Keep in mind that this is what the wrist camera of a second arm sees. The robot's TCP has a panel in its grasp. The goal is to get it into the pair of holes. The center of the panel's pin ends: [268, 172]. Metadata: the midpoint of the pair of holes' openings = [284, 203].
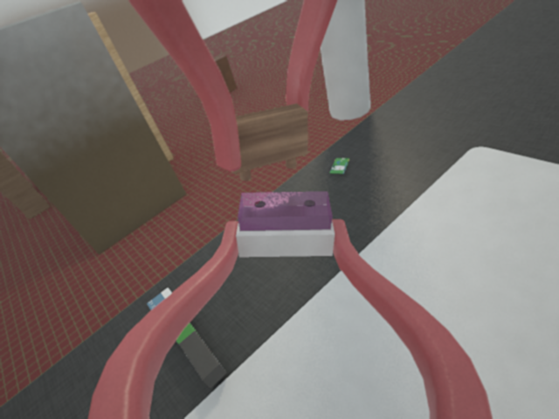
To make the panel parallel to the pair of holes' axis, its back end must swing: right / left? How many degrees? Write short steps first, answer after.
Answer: Leading end at [268, 172]
20 mm back along its center line: [265, 131]
If it were straight, that would be at [266, 131]
The difference has a component of 1.8 px left
At about 2.39 px/mm, that's 1.8 / 2.39 = 0.8 mm
Its back end leans asin(0.8 / 20) = 2° that way, so its leading end points right
Answer: Right, 2 degrees

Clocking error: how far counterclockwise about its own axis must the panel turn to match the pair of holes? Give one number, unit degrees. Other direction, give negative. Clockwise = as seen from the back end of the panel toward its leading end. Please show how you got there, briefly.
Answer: Across its leading end, its midline runs from [240, 180] to [295, 165]
Matched to the pair of holes, that would run from [239, 174] to [298, 171]
So it's rolled about 23° counterclockwise
Answer: -23

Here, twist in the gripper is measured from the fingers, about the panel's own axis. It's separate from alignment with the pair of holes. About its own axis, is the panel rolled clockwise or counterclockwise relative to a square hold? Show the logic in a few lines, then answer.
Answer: Across its leading end, its midline runs from [240, 180] to [295, 165]
Square in the fingers, that would run from [247, 186] to [288, 160]
So it's rolled about 26° clockwise
Answer: Clockwise

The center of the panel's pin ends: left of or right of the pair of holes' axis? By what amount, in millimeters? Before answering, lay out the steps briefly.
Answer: Leading end at [268, 172], pair of holes at [284, 203]
Gap along the axis ≈ 9.3 mm
Pushed straight in, it lands at [269, 189]
Its miss has a component of 14.5 px left
Scale that way ≈ 2.17 px/mm
Offset = 14.5 / 2.17 = 6.7 mm
Answer: Left, 6.7 mm

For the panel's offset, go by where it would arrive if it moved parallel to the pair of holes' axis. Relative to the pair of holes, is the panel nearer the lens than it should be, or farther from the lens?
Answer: Farther

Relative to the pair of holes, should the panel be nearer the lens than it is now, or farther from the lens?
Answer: Nearer
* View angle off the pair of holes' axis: 53 degrees
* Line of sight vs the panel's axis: 58 degrees
